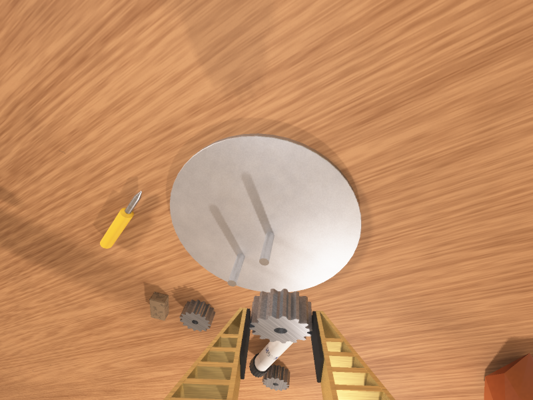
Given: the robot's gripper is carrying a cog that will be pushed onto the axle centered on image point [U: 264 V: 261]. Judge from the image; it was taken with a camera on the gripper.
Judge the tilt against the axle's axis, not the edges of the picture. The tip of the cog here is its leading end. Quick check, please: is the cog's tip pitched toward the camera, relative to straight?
Yes
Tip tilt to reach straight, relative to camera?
8° away from the camera.
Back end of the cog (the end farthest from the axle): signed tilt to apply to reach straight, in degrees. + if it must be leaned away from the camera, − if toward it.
-8°
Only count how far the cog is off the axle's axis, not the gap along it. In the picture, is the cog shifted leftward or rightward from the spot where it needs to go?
It's shifted rightward.
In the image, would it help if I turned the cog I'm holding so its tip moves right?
Yes
